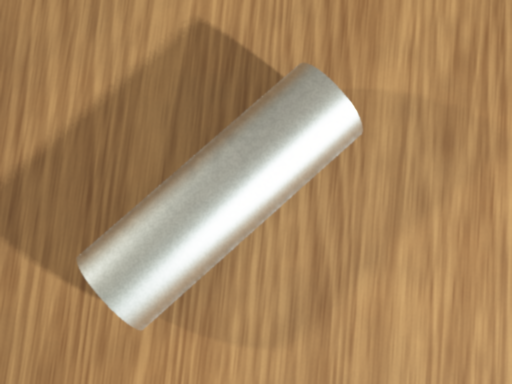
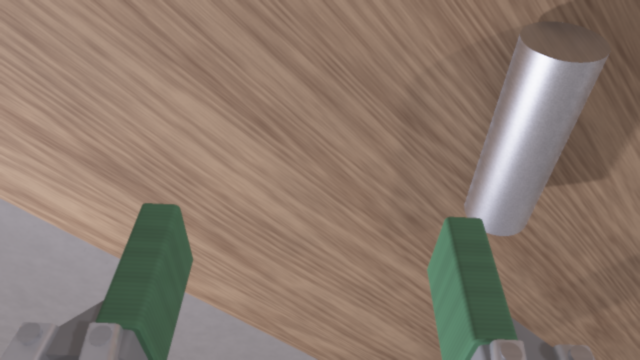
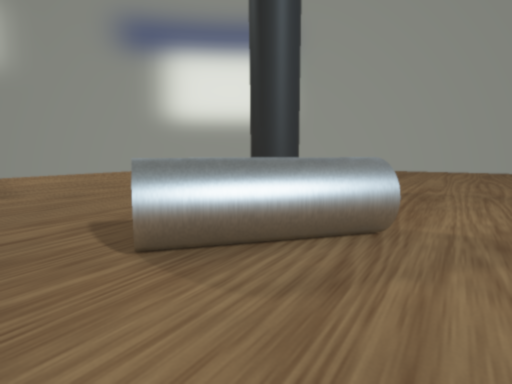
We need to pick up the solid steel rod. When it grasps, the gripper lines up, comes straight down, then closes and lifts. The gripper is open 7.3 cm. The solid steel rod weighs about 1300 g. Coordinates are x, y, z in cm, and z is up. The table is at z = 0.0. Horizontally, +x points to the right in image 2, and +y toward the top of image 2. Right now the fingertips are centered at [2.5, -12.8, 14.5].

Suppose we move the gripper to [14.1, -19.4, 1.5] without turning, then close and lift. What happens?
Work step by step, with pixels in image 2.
Open fingertips: [456, 135] and [579, 141]
Their height above the table: 1.5 cm
Way in: clear.
The fingers overlap it by 2.6 cm from their tips.
Width at the pads: 4.1 cm
Once gripped, the pads press on it head-on.
Weight: about 1300 g
Center of mass: [524, 140], 0.3 cm horizontally from the middle of where it's gripped
The pads can hold that.
Answer: It's held firmly, and lifts cleanly.

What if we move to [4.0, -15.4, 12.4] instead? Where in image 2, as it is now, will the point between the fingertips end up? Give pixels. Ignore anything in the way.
[357, 238]

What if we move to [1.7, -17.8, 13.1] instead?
[294, 289]

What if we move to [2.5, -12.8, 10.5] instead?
[315, 149]

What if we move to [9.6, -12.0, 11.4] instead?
[530, 154]
